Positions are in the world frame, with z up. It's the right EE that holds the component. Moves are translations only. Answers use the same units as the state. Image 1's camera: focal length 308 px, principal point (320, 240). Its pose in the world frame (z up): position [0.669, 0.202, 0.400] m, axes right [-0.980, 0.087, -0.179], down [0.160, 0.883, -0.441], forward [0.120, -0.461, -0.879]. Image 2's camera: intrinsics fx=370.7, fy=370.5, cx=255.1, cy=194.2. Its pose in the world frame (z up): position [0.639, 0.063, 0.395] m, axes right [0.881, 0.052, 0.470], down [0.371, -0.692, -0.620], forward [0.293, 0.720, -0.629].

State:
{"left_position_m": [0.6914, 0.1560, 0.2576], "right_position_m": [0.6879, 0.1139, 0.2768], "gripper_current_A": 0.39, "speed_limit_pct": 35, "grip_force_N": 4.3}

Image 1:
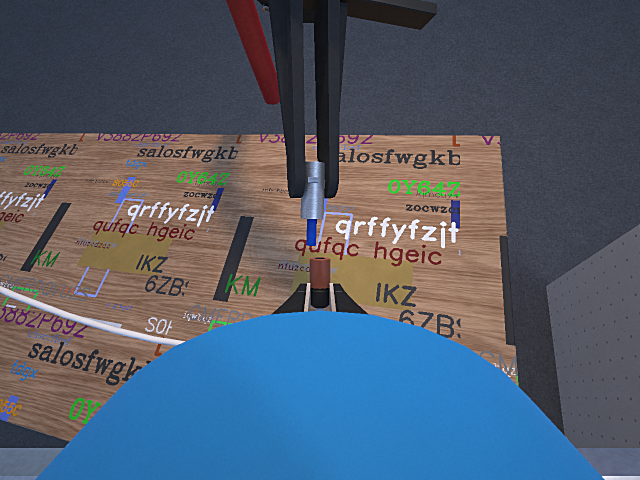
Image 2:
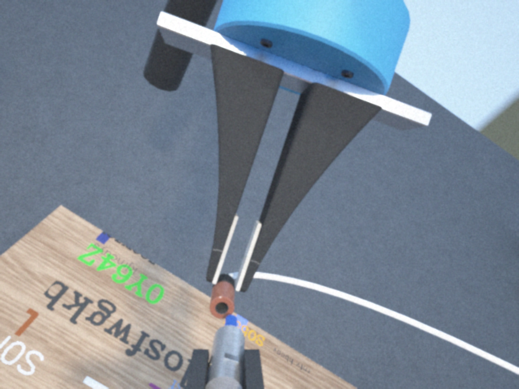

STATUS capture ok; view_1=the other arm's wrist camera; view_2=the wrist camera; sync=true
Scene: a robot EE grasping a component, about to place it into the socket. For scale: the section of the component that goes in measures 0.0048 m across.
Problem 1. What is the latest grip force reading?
4.3 N
